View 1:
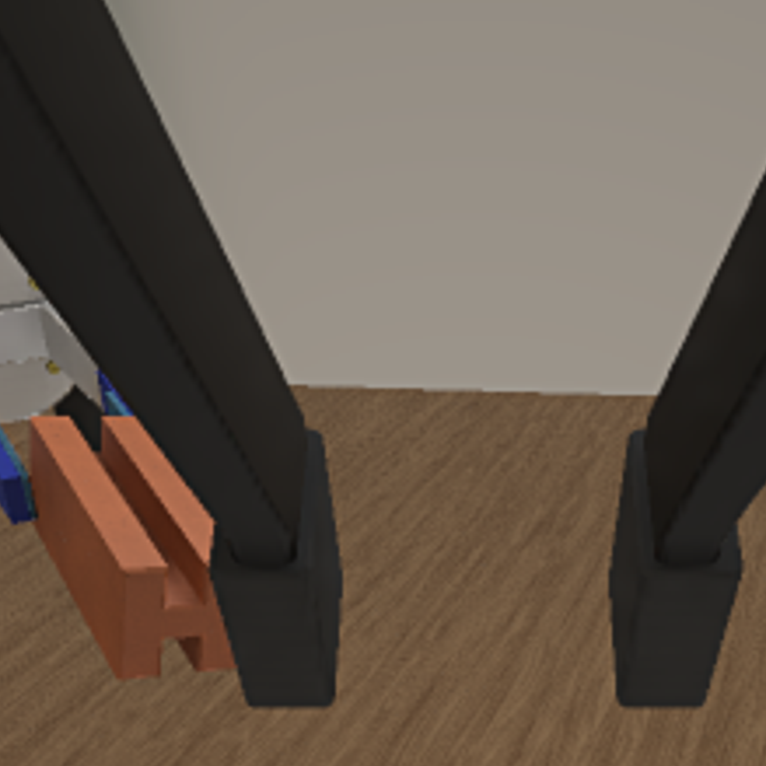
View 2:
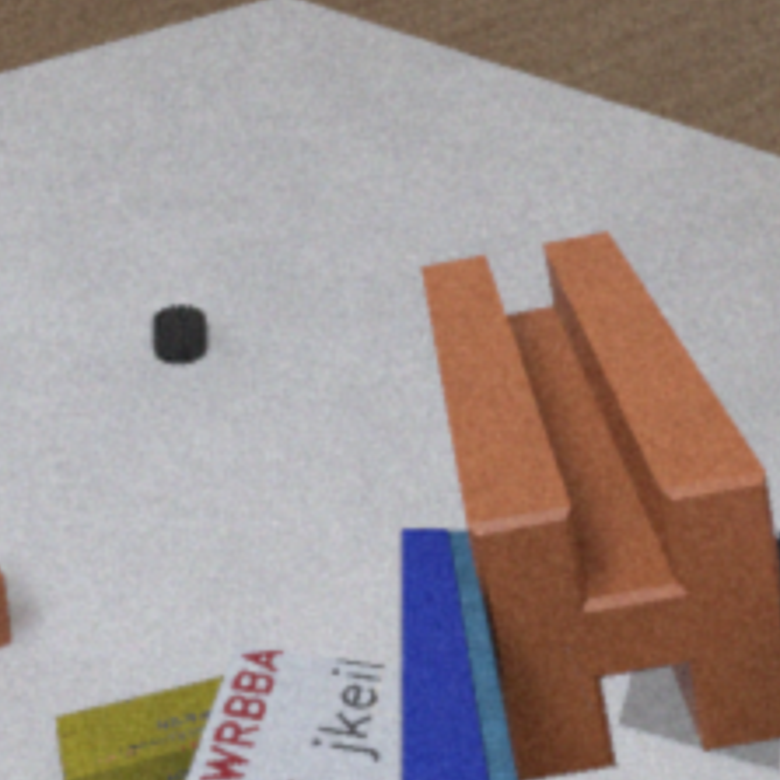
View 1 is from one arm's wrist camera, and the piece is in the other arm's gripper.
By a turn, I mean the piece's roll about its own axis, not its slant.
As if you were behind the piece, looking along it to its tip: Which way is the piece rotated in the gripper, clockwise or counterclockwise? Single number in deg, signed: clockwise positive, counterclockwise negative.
-11
